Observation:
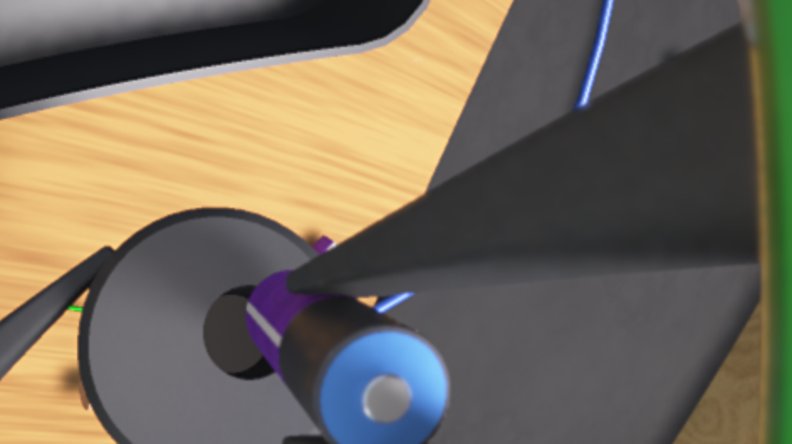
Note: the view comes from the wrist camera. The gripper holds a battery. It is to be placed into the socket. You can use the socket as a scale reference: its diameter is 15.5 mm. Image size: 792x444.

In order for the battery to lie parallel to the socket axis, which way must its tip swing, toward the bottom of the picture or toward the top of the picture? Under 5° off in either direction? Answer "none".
down
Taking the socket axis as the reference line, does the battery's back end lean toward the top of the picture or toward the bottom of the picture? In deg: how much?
down, 11°
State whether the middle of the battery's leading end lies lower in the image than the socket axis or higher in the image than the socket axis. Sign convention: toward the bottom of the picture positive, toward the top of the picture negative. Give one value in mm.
-2.7
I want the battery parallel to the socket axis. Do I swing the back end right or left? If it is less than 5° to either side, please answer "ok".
ok
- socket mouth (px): (250, 332)
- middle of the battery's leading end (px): (290, 314)
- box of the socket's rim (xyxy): [203, 285, 296, 379]
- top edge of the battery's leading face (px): (292, 269)
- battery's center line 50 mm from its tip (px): (384, 396)
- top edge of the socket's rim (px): (250, 285)
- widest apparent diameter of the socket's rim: 95 px
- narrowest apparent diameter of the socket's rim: 93 px
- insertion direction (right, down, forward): [-0.31, -0.03, 0.95]
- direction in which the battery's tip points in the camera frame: [-0.32, -0.22, 0.92]
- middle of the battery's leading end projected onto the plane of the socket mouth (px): (283, 316)
